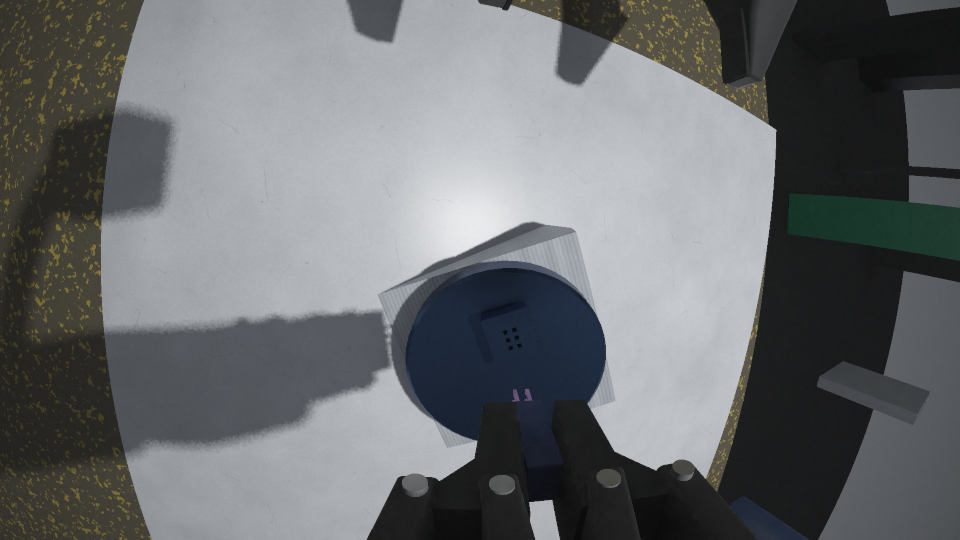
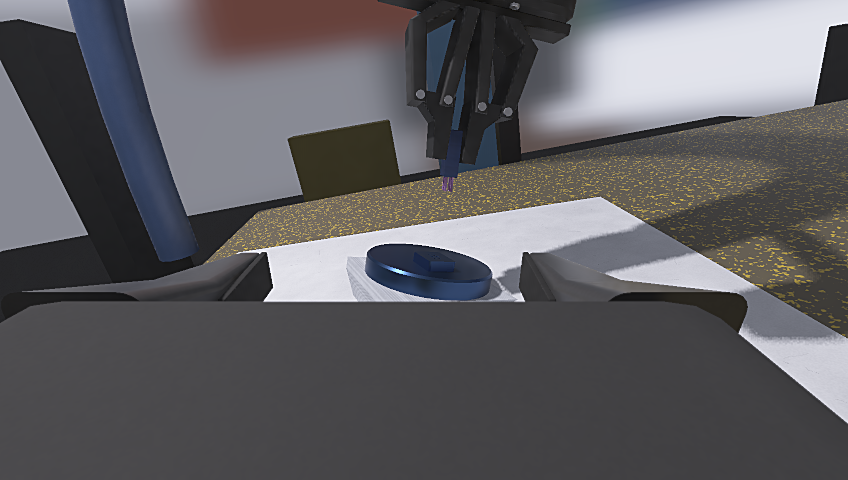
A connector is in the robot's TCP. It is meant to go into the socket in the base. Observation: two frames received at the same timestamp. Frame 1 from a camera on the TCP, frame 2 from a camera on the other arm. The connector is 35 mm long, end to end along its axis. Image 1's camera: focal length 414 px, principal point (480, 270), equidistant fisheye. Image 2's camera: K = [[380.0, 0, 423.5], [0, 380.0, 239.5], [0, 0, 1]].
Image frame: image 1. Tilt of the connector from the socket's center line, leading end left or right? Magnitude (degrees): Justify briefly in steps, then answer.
Leading end at (520, 401)
30 mm back along its center line: (539, 470)
If it were straight, that would be at (530, 472)
The difference has a component of 9.0 px right
At about 4.4 px/mm, that's 9.0 / 4.4 = 2.0 mm
Its tail end leans asin(2.0 / 30) = 4° that way, so its leading end points left
Final answer: 4° left
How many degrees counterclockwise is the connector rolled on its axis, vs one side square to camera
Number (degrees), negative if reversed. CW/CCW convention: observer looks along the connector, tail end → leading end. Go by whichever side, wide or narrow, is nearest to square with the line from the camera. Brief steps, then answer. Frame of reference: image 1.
Across its leading end, its midline runs from (512, 401) to (527, 400)
Square to the camera, that would run from (512, 403) to (527, 398)
So it's rolled about 15° clockwise
Final answer: -15
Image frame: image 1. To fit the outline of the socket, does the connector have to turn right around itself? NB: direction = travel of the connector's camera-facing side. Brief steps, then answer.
Across its leading end, its midline runs from (512, 401) to (527, 400)
Matched to the socket, that would run from (512, 403) to (527, 398)
So it's rolled about 18° right
Final answer: no
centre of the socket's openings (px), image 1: (512, 339)
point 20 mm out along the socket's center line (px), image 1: (516, 365)
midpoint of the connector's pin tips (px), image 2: (446, 190)
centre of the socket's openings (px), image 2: (434, 256)
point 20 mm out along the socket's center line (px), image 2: (440, 224)
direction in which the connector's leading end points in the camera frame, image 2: [-0.10, 0.97, 0.23]
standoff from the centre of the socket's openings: 40.9 mm
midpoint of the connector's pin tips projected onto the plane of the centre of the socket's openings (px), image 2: (435, 256)
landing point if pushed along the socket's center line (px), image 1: (510, 339)
